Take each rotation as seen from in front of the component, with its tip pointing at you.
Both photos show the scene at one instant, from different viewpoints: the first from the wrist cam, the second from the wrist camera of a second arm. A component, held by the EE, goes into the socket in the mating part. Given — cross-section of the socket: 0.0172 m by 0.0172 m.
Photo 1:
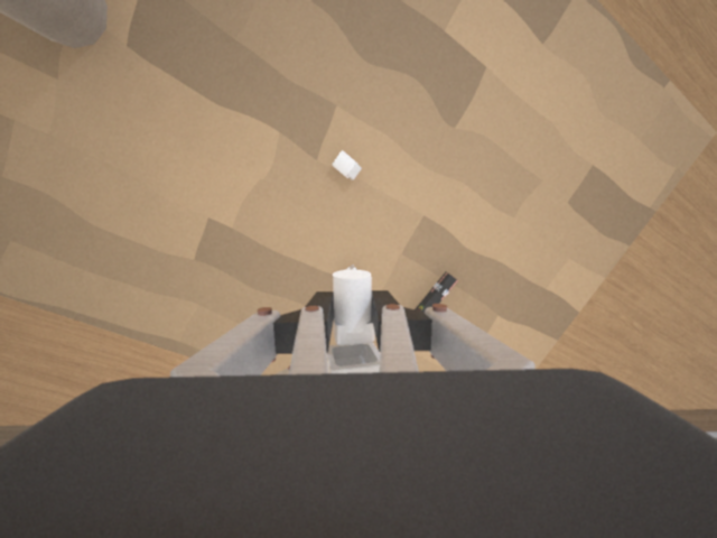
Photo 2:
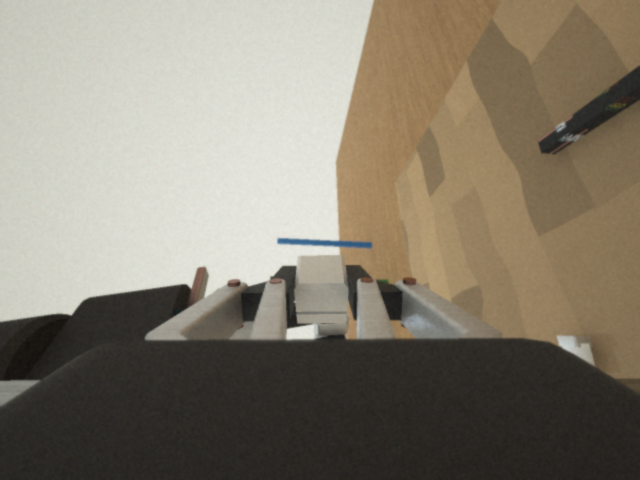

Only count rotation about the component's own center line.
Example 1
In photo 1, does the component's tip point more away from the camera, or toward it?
Away
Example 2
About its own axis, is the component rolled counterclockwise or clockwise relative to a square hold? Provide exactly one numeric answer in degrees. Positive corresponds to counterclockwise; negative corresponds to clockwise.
-8
